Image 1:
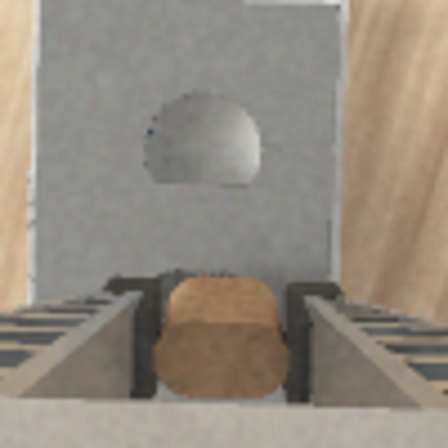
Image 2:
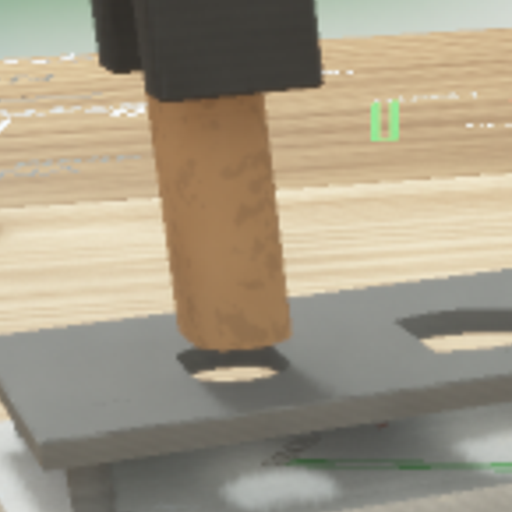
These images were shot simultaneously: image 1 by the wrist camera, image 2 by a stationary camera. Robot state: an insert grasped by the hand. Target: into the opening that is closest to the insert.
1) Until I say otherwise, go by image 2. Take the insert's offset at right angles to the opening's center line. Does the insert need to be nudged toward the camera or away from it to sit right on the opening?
Away from it
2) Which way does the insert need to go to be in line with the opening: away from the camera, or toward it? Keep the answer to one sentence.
It needs to go away from the camera.
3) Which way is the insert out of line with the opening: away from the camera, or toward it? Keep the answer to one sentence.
It is out of line toward the camera.
